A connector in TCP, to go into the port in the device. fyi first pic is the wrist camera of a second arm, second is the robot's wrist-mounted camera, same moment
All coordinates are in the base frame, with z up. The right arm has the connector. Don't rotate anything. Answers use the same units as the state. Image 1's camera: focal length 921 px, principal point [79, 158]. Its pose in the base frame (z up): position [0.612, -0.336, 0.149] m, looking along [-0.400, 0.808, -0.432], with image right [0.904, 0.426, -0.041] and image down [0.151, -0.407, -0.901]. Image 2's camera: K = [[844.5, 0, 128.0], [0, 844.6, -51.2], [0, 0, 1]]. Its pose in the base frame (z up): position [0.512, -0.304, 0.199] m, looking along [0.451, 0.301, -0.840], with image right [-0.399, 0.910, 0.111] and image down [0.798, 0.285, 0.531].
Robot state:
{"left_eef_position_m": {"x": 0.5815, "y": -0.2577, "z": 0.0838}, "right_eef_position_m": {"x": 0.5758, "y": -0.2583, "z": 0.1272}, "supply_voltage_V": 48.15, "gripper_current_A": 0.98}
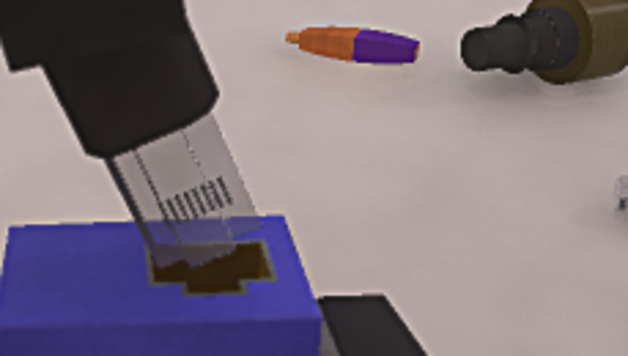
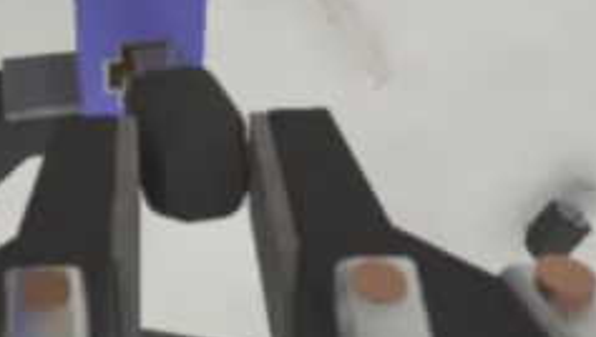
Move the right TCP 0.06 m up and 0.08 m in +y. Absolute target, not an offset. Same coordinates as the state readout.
{"x": 0.5758, "y": -0.1783, "z": 0.1872}
